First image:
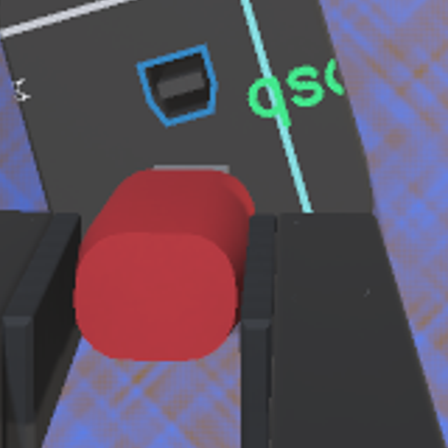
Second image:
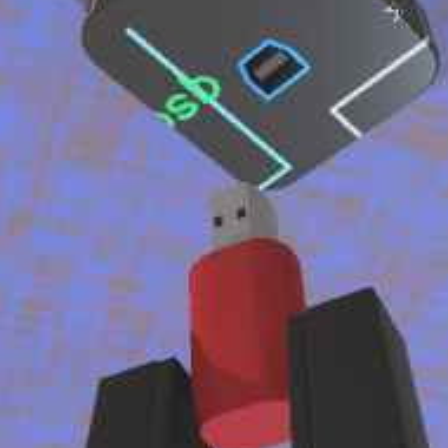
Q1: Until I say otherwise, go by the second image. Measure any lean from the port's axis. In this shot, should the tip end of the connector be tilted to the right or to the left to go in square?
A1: It should be tilted to the right.
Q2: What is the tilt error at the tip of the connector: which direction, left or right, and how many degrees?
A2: Left, 2°
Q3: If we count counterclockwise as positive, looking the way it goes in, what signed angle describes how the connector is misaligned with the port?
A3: -16°
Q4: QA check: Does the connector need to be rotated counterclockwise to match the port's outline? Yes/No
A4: Yes
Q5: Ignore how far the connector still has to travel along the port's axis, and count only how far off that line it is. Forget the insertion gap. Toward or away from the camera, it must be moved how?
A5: Away from the camera
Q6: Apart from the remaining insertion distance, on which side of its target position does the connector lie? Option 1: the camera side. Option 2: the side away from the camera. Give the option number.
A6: 1
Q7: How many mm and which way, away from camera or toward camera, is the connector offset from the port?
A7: 1.3 mm toward the camera.
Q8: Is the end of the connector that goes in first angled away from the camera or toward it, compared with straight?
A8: toward
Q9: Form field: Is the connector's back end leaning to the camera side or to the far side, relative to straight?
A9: The back end leans 6° to the far side.
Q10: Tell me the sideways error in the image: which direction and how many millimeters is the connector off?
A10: Left, 6.1 mm
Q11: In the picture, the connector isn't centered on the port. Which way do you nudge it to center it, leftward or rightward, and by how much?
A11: Rightward, 6.1 mm
